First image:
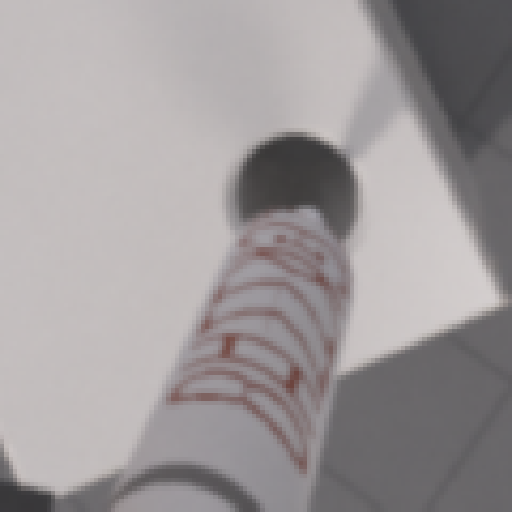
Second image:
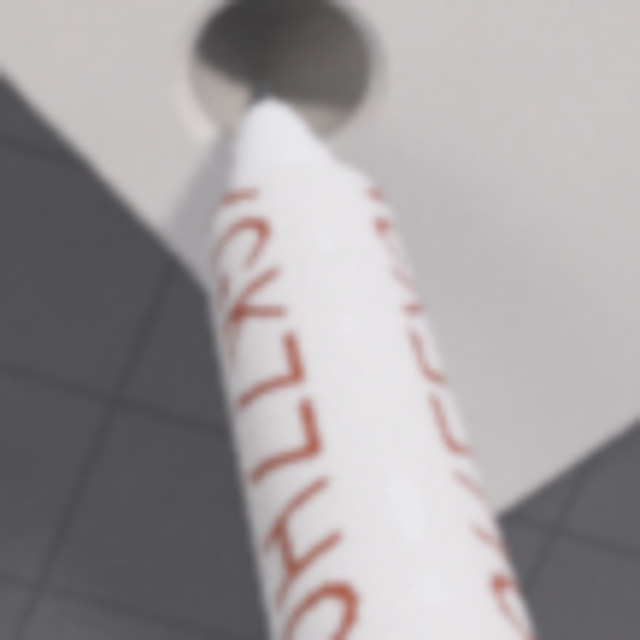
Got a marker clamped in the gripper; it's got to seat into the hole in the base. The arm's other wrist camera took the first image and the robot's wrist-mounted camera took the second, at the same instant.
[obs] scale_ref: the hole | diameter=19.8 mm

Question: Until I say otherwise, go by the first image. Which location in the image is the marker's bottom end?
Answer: (312, 212)
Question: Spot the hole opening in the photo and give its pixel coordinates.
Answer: (298, 200)
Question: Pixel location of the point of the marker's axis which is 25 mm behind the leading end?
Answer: (291, 273)
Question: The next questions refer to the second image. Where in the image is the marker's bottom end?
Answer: (259, 91)
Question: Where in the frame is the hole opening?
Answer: (280, 77)
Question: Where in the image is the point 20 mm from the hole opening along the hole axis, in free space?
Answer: (276, 168)
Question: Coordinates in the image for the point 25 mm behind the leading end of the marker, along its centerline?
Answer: (294, 226)
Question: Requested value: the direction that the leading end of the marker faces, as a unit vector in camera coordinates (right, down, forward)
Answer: [-0.23, -0.40, 0.89]
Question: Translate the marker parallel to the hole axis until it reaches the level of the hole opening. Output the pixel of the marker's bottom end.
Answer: (260, 78)
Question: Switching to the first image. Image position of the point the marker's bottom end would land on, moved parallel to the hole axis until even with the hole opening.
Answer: (311, 203)
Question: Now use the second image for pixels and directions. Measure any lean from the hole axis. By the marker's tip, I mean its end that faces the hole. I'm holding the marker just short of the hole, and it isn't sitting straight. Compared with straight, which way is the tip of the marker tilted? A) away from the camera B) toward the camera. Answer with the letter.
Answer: B
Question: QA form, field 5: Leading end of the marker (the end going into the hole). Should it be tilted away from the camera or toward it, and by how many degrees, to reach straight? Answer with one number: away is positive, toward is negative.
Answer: 4°
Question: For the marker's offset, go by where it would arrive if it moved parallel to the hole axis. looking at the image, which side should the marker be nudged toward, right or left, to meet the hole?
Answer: right
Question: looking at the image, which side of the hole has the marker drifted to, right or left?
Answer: left
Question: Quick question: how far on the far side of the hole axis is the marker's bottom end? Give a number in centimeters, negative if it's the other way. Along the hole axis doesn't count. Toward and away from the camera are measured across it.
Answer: 0.03
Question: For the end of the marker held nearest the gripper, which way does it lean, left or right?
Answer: right
